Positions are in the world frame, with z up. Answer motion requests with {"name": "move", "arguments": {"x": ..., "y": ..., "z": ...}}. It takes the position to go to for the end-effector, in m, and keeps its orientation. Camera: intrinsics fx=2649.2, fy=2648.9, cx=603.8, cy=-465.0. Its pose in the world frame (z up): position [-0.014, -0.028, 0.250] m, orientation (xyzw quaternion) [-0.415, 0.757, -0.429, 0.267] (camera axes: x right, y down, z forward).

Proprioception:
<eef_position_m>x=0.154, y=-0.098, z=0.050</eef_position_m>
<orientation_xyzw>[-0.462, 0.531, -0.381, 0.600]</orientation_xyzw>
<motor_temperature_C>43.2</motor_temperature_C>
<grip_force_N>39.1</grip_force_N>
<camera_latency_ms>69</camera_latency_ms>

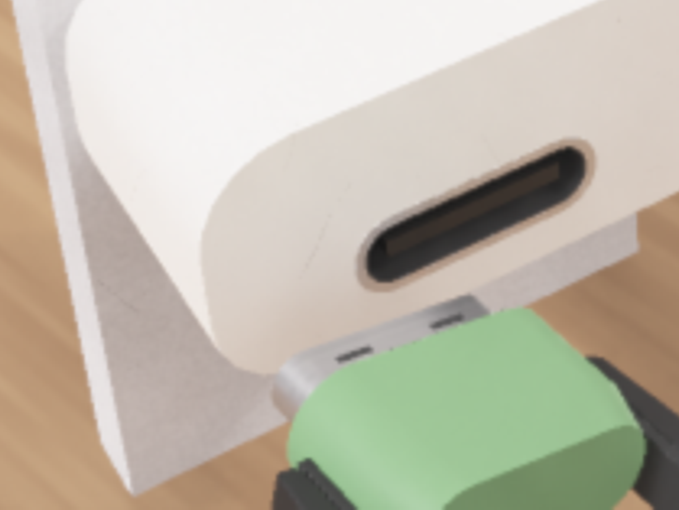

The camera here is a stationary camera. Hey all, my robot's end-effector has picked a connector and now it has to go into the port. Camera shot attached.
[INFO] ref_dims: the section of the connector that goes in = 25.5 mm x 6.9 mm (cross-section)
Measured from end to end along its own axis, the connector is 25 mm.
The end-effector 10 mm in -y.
{"name": "move", "arguments": {"x": 0.154, "y": -0.108, "z": 0.050}}
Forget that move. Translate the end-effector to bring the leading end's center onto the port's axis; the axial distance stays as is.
{"name": "move", "arguments": {"x": 0.154, "y": -0.114, "z": 0.053}}
